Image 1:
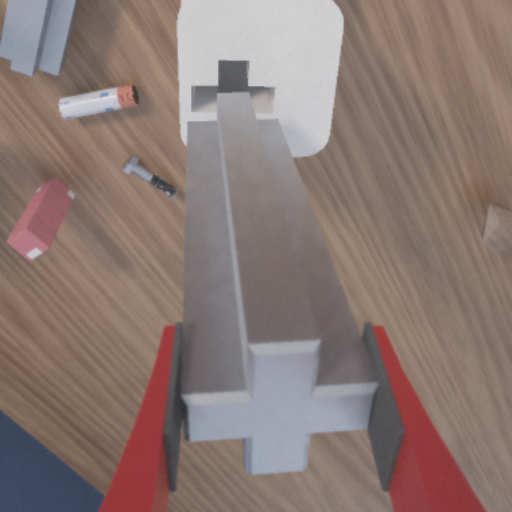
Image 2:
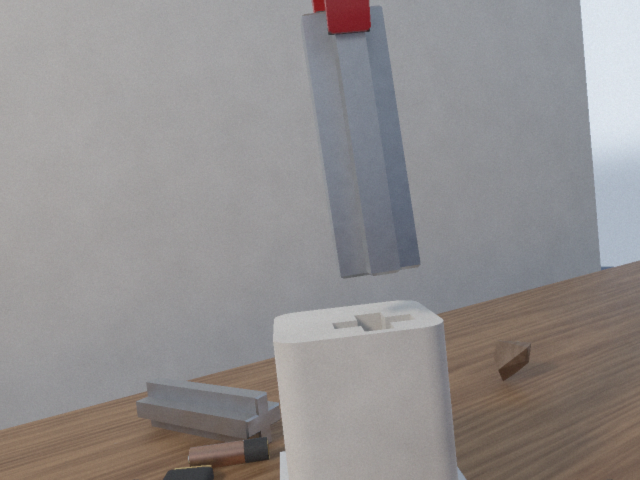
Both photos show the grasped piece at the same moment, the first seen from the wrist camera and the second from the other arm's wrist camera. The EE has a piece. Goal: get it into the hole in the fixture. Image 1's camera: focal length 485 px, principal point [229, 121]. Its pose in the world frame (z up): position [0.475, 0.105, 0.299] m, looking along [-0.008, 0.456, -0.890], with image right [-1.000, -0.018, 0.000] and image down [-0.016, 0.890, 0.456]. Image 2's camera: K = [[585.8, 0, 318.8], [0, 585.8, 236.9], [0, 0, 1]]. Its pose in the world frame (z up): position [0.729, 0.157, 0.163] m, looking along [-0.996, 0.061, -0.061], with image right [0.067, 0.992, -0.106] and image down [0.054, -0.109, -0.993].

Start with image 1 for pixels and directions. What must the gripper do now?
Tilt the piece's rear end 4 deg left and 2 deg to the far side, pivoting on its tip. Move the piece 4.7 mm to the near side. Then push it straight in.
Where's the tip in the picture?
[232, 133]
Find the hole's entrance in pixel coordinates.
[232, 99]
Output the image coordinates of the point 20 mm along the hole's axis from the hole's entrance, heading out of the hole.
[233, 120]
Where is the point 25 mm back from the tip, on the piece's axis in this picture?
[237, 164]
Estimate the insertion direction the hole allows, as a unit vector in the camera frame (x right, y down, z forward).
[0.00, -0.46, 0.89]
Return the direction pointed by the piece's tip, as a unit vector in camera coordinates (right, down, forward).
[-0.07, -0.42, 0.90]
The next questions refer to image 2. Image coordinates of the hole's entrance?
[373, 321]
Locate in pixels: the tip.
[378, 272]
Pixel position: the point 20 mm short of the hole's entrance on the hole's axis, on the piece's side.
[368, 277]
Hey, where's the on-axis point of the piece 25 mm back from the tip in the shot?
[370, 217]
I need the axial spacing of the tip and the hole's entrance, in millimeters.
21.6
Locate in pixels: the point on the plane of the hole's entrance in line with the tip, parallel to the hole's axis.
[383, 320]
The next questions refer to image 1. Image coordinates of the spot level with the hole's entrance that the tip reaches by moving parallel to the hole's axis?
[232, 109]
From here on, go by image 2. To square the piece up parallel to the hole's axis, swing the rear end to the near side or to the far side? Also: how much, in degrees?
4 deg to the near side
